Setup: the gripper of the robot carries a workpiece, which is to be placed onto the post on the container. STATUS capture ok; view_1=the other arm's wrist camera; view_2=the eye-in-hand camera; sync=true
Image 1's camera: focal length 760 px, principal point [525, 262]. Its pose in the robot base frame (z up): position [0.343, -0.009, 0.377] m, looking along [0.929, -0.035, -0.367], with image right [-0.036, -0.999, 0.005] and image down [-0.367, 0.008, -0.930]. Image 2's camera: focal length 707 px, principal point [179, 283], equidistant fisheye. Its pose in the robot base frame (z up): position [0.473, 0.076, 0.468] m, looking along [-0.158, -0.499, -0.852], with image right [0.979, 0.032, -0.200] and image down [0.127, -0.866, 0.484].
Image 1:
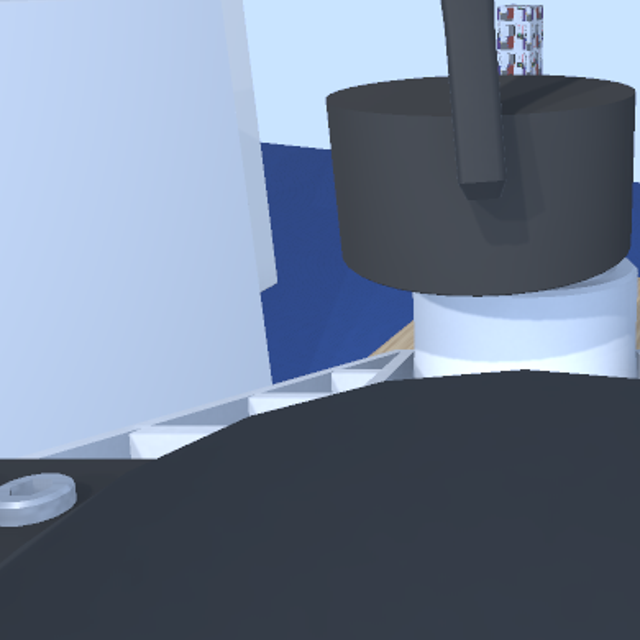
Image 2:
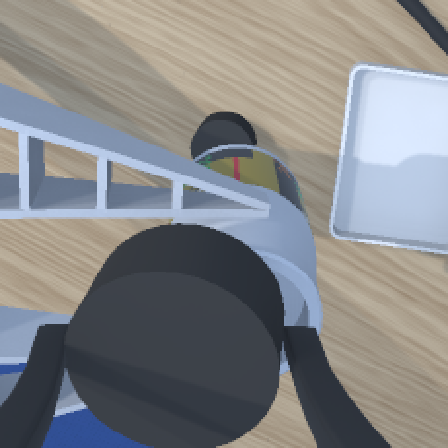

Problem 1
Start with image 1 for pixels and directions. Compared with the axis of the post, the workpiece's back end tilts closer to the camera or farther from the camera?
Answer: Closer
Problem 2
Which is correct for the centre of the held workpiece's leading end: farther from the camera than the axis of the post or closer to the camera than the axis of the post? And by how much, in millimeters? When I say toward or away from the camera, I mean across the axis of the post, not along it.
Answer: 13 mm closer
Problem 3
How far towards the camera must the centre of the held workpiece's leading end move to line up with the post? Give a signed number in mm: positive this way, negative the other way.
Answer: -13
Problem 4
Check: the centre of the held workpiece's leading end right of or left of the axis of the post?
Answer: Left
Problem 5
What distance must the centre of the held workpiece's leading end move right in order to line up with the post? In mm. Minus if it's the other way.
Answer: +6
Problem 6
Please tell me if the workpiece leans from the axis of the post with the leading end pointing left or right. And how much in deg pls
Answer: 1 deg right
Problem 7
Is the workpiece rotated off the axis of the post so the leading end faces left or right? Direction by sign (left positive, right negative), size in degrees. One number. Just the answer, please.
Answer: -1
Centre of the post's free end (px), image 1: [525, 263]
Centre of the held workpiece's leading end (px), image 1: [487, 242]
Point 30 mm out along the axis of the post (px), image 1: [525, 80]
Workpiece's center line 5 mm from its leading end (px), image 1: [486, 210]
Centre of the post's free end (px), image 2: [242, 322]
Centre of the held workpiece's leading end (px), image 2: [188, 311]
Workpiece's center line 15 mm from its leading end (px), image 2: [176, 348]
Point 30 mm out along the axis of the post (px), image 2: [246, 404]
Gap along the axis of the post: 6 mm
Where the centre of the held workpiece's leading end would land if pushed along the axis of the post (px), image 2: [189, 297]
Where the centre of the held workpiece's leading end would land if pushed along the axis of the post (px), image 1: [487, 282]
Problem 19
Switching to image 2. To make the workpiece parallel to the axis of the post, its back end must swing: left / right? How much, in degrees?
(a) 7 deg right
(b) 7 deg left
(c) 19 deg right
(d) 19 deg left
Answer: a
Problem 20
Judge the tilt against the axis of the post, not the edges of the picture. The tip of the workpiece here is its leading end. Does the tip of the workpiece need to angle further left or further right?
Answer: Further left
